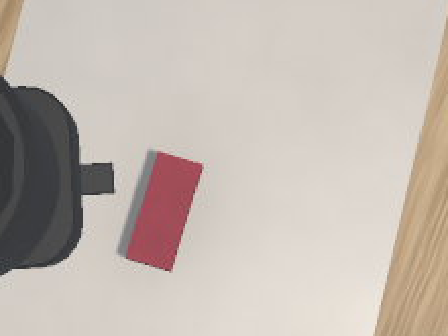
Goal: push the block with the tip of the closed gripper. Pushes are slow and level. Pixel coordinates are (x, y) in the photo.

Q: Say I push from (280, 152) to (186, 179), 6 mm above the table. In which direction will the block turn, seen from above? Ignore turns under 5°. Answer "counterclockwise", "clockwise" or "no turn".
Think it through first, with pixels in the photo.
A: In the photo, it goes mostly left.
The center of mass is at (164, 212).
The push's line passes above the center of mass.
Pushing left, above the center of mass, turns it counterclockwise.
Answer: counterclockwise
